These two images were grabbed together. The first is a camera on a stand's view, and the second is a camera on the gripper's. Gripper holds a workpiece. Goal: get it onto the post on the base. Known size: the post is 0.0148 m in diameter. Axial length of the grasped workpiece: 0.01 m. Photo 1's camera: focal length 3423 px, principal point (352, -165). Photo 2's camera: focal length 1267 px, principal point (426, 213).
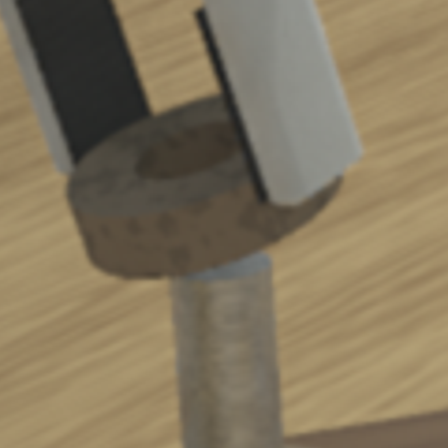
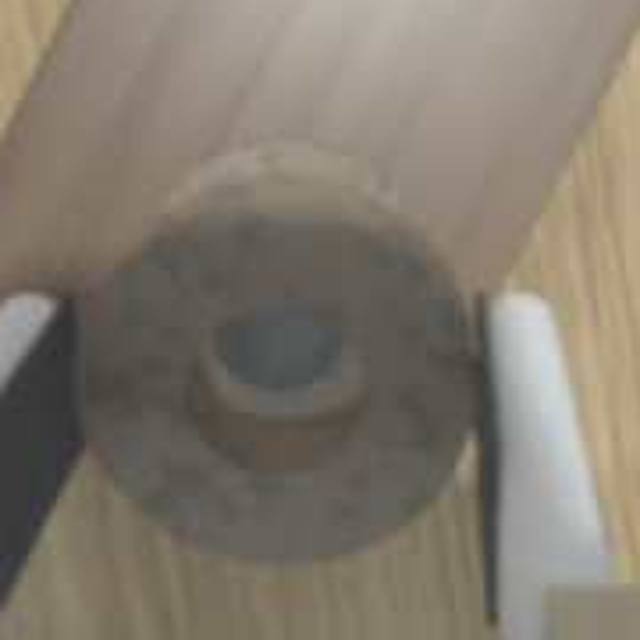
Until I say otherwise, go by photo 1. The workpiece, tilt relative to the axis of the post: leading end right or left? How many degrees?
Right, 13.9 degrees
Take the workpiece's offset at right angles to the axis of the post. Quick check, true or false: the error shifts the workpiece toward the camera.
True
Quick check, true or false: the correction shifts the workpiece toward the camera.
False
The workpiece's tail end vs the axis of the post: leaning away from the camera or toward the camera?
Toward
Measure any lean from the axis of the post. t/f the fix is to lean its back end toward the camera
false
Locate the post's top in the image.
(220, 263)
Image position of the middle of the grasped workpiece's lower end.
(215, 212)
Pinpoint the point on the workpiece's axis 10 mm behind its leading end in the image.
(193, 150)
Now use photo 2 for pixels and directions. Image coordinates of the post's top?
(278, 326)
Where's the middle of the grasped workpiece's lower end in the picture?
(286, 349)
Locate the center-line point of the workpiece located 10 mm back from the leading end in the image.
(275, 394)
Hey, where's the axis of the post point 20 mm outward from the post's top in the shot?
(273, 363)
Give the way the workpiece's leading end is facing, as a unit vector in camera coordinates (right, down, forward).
[0.00, -0.33, 0.95]
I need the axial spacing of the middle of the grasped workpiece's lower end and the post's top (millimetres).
8.1 mm
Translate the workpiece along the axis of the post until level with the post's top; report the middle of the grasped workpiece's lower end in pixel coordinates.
(287, 335)
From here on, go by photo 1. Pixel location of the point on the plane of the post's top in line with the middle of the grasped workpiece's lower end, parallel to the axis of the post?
(219, 266)
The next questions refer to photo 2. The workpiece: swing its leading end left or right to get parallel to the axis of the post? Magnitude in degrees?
Left, 5.1 degrees
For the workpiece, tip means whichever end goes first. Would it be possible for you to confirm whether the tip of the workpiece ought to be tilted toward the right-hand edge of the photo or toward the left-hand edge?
It ought to be tilted toward the left-hand edge.
